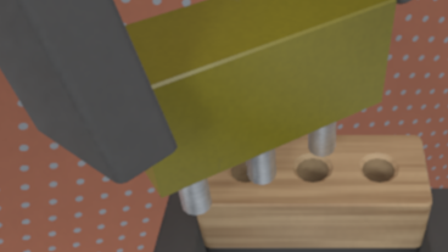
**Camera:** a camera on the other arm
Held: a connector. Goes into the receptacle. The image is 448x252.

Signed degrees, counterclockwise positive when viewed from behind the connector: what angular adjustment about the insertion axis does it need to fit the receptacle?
-33
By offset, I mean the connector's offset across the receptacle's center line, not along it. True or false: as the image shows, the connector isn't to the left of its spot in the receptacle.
False
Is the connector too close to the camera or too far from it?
Too close
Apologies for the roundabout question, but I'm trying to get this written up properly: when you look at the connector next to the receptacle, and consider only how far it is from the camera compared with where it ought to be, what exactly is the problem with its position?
It's too close to the camera
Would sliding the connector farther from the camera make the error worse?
No
